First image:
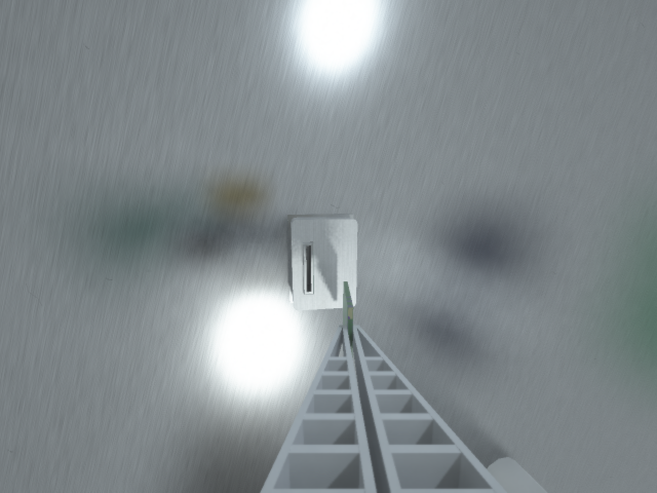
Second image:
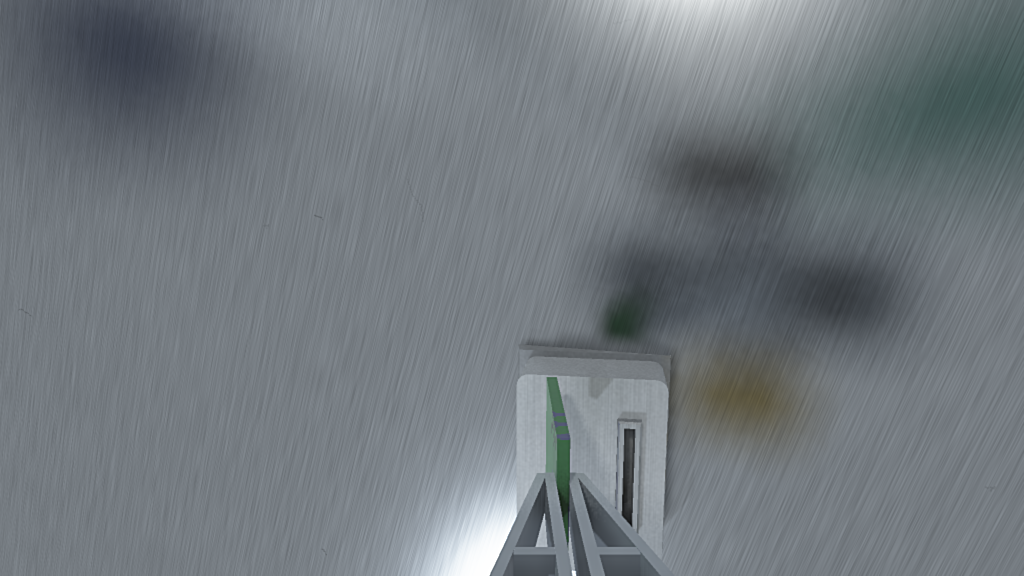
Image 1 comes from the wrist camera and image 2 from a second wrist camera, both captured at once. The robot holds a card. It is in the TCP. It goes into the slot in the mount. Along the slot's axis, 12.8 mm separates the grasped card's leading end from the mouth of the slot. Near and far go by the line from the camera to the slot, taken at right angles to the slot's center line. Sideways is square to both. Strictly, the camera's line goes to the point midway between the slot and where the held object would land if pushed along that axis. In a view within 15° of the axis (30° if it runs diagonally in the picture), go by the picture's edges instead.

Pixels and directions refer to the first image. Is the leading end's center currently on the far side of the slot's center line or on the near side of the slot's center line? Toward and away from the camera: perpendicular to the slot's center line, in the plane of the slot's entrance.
Far side
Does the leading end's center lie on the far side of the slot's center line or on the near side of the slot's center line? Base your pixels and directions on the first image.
Far side
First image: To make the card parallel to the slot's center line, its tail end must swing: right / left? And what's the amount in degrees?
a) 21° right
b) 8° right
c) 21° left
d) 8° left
b
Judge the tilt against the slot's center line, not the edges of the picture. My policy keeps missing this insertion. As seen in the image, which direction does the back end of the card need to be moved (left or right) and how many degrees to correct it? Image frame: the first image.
Right, 8 degrees
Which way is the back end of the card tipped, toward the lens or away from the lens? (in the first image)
Toward the lens
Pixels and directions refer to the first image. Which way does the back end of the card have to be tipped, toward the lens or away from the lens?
Away from the lens
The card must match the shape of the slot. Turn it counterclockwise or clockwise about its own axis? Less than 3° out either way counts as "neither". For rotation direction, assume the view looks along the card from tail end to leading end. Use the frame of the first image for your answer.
neither
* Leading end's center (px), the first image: (345, 305)
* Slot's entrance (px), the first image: (308, 269)
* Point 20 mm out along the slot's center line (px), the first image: (312, 280)
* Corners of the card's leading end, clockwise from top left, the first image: (343, 281), (347, 281), (347, 328), (342, 328)
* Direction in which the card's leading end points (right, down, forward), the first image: [0.00, -0.17, 0.99]
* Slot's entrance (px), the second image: (628, 479)
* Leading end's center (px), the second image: (551, 432)
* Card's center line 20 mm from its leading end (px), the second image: (557, 475)
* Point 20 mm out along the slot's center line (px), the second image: (630, 525)
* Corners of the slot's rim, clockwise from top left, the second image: (624, 428), (635, 429), (632, 530), (621, 529)
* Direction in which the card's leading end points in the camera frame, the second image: [0.00, -0.17, 0.99]
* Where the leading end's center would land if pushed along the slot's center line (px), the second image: (556, 410)
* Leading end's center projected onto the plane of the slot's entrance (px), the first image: (340, 296)
